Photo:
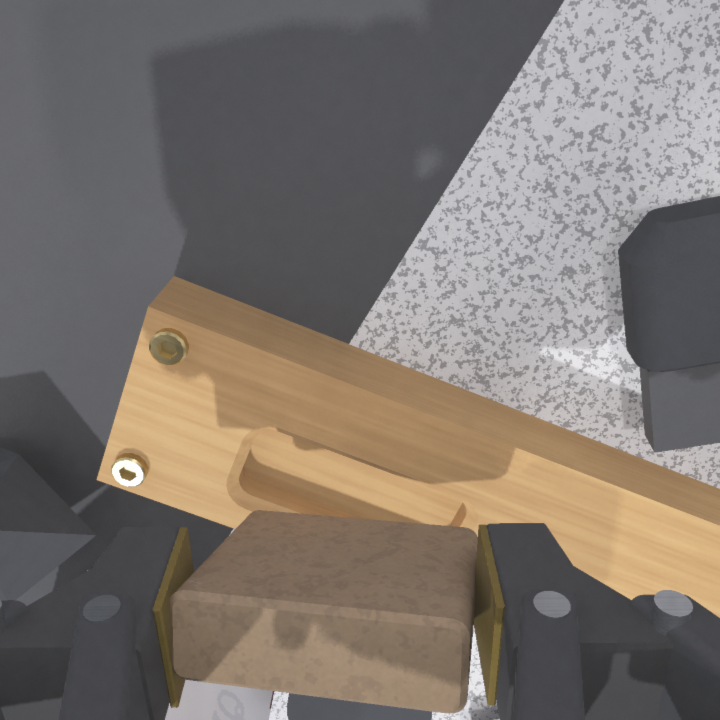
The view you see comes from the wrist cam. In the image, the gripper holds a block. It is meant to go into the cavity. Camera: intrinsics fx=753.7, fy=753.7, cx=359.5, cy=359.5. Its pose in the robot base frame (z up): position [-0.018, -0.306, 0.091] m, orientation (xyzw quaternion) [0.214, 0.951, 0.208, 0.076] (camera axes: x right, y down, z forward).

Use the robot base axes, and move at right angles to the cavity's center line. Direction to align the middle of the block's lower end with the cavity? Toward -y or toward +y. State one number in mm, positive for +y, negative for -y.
-2

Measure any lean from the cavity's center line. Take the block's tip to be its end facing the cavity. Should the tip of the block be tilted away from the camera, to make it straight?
No

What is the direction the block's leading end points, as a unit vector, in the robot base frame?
[0.00, 0.31, -0.95]

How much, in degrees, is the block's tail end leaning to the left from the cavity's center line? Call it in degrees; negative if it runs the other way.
+9

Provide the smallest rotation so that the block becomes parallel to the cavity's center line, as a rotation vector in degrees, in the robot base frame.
[-18, 0, 0]

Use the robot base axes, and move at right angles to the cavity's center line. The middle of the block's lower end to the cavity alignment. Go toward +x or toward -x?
+x

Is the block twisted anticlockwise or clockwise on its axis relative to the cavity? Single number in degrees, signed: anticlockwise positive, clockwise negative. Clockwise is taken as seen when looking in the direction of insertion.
+23

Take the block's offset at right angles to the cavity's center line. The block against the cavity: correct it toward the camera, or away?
toward the camera

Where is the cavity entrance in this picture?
[352, 502]

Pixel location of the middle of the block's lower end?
[360, 552]

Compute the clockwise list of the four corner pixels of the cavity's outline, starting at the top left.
[257, 430], [473, 510], [439, 569], [231, 495]

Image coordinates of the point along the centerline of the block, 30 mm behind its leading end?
[318, 639]

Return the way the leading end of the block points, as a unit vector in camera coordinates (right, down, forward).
[0.19, -0.15, 0.97]

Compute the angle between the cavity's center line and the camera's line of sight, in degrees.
36°

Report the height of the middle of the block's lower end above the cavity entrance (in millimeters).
13 mm

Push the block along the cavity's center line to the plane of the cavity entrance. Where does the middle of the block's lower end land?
[363, 507]

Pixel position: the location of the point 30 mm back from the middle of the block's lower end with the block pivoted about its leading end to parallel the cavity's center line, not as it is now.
[348, 694]
